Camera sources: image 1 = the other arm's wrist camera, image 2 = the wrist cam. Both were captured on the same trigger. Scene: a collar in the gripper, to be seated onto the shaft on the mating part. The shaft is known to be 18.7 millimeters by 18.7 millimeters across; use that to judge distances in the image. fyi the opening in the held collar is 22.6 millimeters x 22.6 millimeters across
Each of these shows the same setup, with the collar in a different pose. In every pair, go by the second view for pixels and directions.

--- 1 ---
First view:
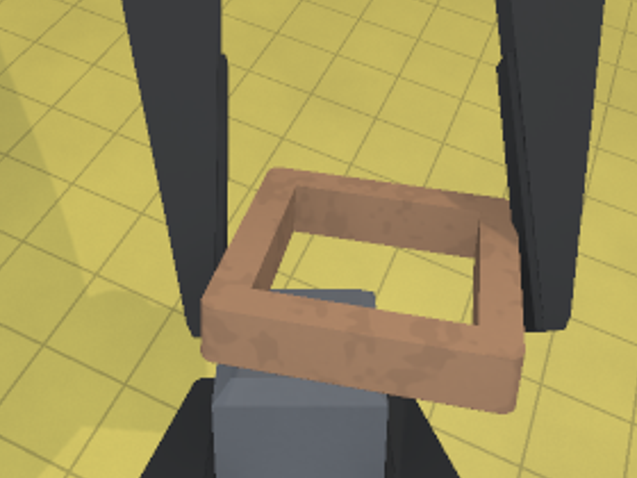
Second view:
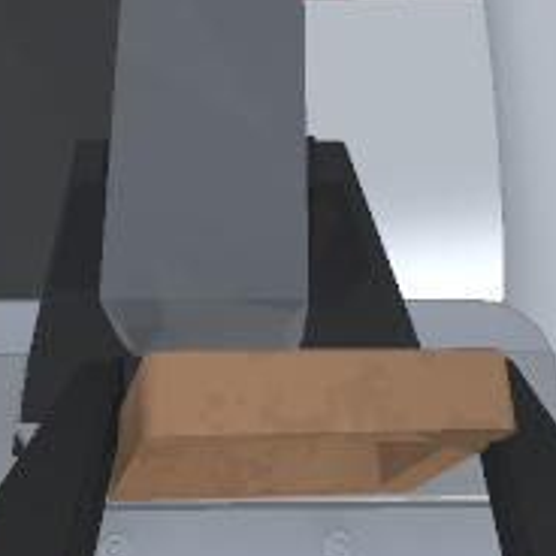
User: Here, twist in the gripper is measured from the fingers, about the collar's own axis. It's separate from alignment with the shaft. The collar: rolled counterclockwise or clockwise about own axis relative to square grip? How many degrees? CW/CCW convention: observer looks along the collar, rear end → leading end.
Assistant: clockwise, 13°

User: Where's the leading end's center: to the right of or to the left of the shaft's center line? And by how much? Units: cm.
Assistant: right, 0.80 cm

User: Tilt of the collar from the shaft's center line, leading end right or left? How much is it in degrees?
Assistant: left, 3°

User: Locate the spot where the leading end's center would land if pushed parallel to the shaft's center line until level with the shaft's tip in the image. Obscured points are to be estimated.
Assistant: (292, 341)

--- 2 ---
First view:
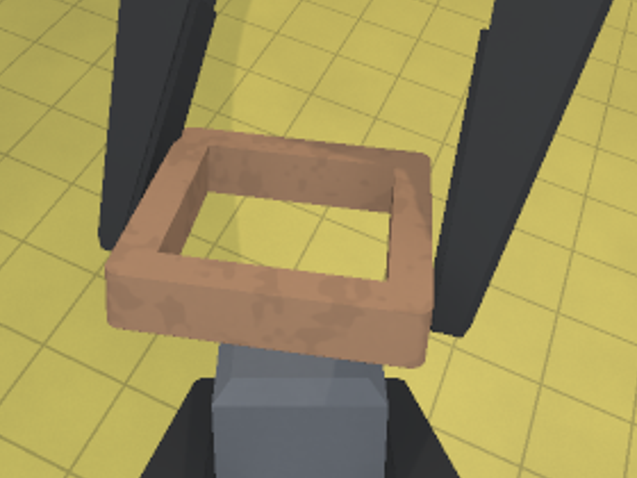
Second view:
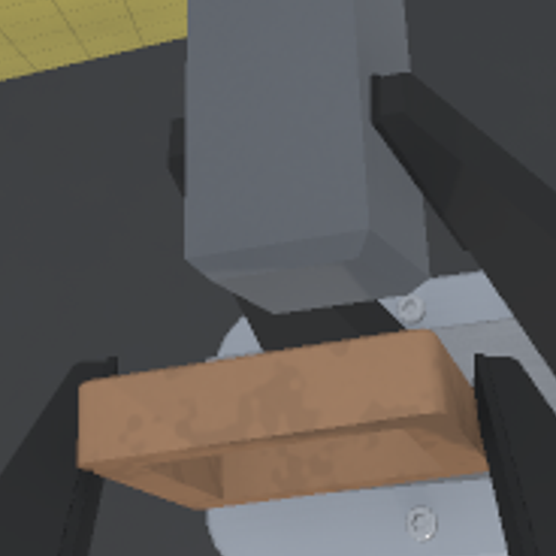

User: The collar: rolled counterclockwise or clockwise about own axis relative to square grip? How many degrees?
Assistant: counterclockwise, 15°

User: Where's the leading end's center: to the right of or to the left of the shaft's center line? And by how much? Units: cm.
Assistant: left, 0.20 cm

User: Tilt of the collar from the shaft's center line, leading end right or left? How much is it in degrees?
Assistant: left, 3°

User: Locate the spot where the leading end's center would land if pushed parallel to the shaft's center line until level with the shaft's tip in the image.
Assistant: (293, 288)
